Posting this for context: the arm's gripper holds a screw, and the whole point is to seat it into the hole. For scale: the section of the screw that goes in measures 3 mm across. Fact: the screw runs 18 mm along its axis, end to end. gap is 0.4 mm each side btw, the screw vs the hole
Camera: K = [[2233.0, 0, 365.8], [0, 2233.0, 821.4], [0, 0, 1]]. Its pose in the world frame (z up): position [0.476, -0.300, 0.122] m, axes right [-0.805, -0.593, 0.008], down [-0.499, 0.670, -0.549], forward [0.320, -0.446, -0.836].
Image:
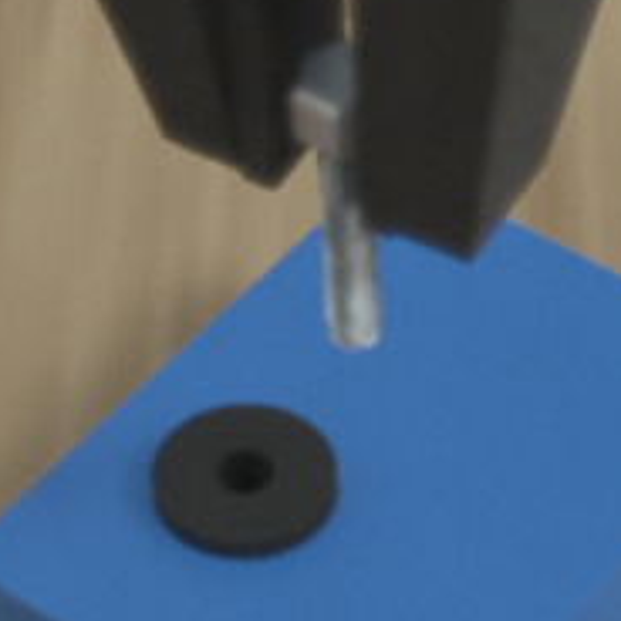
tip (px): (353, 330)
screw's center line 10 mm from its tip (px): (348, 199)
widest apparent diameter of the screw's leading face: 53 px
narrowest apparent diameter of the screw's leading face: 40 px
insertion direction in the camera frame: [-0.01, 0.55, 0.84]
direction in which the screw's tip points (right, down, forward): [0.02, 0.49, 0.87]
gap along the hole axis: 15.2 mm
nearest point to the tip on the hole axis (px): (234, 289)
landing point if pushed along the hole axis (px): (352, 511)
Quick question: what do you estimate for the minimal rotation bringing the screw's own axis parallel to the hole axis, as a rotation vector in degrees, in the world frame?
[4, 1, 0]
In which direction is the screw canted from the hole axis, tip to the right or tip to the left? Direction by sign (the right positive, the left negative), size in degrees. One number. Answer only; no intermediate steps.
2
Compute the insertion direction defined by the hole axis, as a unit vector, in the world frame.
[0.00, 0.00, -1.00]
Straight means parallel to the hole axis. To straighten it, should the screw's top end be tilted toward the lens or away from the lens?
Away from the lens, 4 degrees.
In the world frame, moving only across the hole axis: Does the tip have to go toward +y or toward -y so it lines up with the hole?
+y
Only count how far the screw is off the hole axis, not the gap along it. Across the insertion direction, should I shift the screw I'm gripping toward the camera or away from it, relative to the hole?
I should shift it away from the camera.
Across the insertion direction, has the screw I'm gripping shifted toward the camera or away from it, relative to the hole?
It has shifted toward the camera.
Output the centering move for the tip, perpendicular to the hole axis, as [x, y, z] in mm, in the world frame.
[7.4, 1.4, 0.0]
